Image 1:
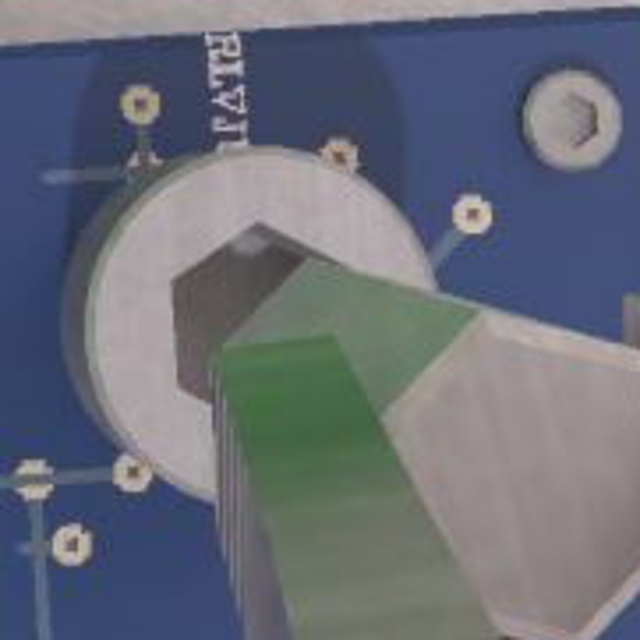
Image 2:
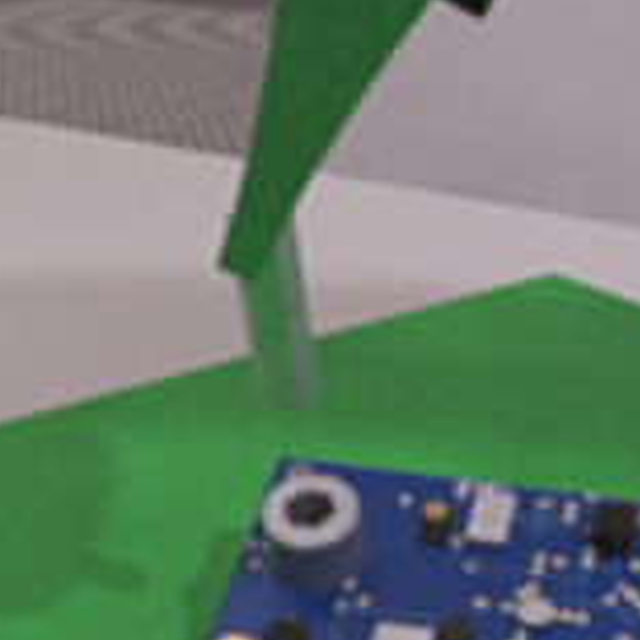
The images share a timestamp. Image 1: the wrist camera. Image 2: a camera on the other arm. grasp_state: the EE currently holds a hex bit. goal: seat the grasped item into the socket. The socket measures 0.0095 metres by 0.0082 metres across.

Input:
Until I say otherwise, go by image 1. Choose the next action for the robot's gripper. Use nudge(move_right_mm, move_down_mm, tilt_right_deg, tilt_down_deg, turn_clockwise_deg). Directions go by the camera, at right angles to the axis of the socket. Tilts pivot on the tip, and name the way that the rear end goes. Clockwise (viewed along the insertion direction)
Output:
nudge(1.6, -0.7, 2, -1, 12)
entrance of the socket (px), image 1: (265, 328)
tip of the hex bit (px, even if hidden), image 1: (339, 380)
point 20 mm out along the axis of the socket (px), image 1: (349, 350)
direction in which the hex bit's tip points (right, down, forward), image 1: [-0.06, 0.08, 0.99]
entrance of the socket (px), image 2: (309, 508)
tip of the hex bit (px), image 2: (289, 394)
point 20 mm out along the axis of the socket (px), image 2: (293, 418)
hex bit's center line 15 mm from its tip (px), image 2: (275, 315)
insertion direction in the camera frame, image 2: [0.09, 0.60, 0.80]
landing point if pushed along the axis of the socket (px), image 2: (310, 516)
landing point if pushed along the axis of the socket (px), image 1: (230, 345)
